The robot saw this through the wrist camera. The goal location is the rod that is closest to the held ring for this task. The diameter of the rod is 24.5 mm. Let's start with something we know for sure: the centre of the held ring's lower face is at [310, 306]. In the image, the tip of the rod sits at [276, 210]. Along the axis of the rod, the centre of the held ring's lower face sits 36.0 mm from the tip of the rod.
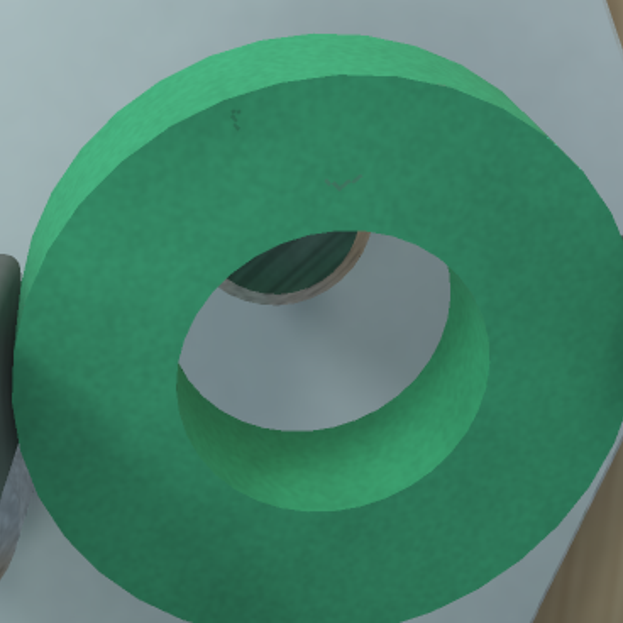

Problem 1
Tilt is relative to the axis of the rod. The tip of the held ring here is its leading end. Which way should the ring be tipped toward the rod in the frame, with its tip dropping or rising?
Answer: dropping
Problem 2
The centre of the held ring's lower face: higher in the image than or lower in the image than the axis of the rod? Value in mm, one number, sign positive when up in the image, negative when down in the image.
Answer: 0.0
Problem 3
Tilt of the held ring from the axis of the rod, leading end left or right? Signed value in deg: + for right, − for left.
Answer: -5.3
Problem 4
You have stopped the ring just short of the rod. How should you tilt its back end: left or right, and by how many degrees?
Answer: Left, 5.3°
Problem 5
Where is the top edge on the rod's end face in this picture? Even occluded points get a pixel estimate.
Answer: [276, 127]
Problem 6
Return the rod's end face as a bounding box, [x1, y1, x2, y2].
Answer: [192, 127, 360, 293]
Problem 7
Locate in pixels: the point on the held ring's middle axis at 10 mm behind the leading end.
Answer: [333, 371]
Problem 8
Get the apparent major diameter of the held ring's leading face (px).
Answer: 574
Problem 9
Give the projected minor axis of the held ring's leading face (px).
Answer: 504
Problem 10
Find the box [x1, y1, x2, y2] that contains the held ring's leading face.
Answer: [21, 34, 586, 547]
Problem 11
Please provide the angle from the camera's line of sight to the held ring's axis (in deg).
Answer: 32.6
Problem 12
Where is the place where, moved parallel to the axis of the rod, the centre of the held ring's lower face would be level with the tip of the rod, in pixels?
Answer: [281, 211]
